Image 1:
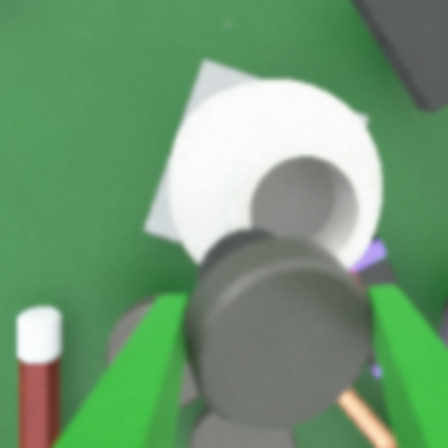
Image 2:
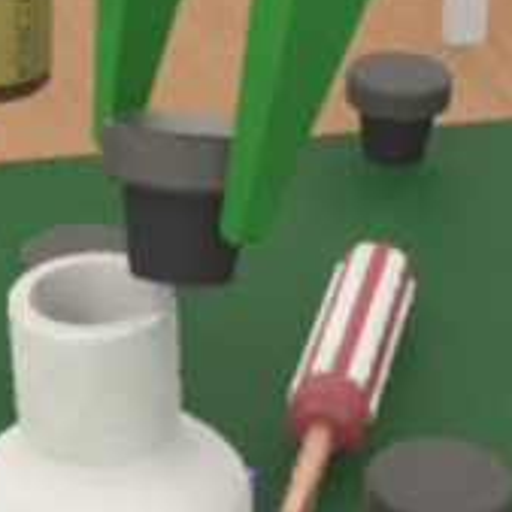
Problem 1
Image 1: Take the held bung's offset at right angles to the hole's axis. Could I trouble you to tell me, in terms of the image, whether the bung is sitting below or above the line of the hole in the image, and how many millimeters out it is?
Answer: Below, 9.1 mm
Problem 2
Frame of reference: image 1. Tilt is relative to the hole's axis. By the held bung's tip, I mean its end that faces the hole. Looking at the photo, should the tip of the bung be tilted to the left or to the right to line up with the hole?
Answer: To the right.
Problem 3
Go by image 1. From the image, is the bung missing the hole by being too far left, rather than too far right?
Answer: Yes
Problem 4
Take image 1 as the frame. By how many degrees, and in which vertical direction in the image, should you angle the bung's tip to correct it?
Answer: 16° down
